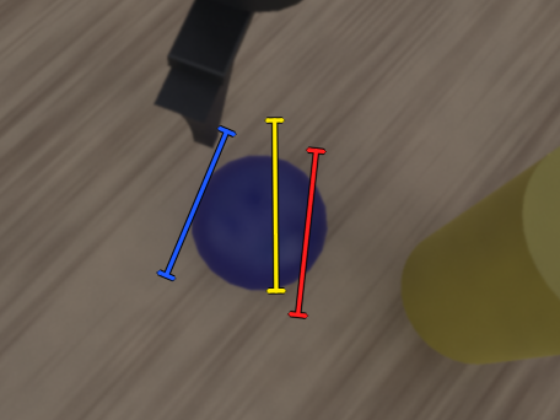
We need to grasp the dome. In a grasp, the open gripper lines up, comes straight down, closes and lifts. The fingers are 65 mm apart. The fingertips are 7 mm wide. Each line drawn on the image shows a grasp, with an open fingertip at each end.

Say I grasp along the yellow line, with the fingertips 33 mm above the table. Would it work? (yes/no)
no
